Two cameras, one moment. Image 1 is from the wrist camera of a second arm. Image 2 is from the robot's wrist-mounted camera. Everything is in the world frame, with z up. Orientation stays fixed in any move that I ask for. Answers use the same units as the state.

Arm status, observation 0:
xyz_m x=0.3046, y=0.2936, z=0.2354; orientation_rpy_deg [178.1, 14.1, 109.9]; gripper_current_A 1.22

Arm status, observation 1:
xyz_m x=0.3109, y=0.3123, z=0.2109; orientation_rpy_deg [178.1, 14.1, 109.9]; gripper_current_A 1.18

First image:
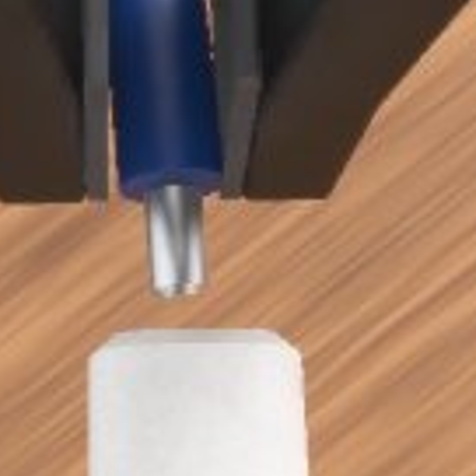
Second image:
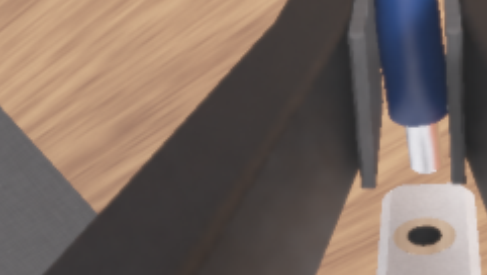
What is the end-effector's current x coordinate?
0.3109
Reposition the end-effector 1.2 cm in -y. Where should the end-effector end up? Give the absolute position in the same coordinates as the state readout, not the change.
x=0.3109, y=0.3003, z=0.2109
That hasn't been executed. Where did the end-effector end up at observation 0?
x=0.3046, y=0.2936, z=0.2354
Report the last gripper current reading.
1.18 A
